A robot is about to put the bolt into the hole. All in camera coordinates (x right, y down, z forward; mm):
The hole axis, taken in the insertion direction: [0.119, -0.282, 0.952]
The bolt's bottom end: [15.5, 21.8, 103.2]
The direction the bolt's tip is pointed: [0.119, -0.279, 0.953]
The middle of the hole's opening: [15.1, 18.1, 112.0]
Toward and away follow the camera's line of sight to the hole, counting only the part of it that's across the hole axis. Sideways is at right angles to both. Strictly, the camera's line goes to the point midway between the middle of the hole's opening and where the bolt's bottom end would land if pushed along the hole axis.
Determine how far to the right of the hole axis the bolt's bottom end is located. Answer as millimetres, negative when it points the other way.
1.5
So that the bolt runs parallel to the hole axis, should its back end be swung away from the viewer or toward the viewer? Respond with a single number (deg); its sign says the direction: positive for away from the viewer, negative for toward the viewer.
0
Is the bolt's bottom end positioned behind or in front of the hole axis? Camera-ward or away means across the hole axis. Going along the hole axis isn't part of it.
Behind
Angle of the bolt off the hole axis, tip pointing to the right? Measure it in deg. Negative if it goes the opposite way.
0
